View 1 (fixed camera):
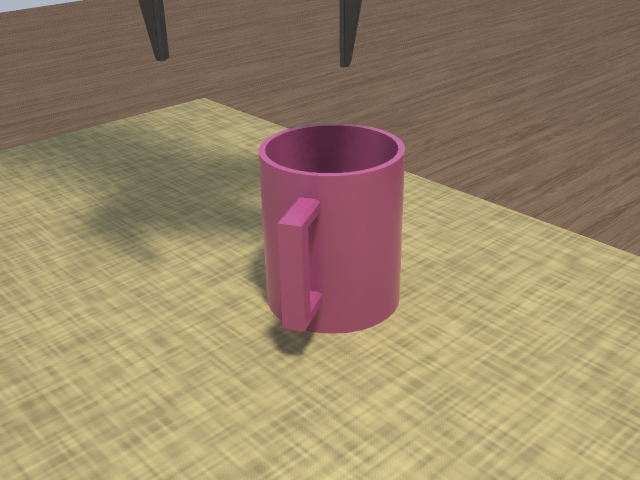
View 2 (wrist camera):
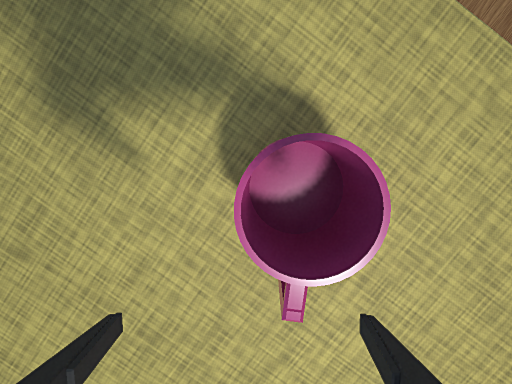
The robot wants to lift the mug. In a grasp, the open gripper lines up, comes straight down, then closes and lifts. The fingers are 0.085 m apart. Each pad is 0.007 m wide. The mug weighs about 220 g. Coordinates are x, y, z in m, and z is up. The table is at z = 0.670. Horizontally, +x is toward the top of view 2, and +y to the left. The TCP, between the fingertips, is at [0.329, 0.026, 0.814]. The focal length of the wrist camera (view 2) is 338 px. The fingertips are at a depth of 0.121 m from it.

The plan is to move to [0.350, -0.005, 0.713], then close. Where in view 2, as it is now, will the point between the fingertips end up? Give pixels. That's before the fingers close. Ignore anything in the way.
[301, 210]

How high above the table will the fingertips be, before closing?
0.043 m

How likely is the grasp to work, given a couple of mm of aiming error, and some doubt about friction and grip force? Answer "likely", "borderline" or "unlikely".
likely

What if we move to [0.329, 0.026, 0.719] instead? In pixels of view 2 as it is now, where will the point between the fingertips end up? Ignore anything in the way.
[252, 243]

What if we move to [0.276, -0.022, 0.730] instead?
[327, 331]

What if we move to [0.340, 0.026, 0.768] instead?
[247, 250]

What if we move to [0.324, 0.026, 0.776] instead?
[246, 287]

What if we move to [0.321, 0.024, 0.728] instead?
[254, 260]

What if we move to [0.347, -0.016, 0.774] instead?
[337, 240]

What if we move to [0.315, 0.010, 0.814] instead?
[284, 358]
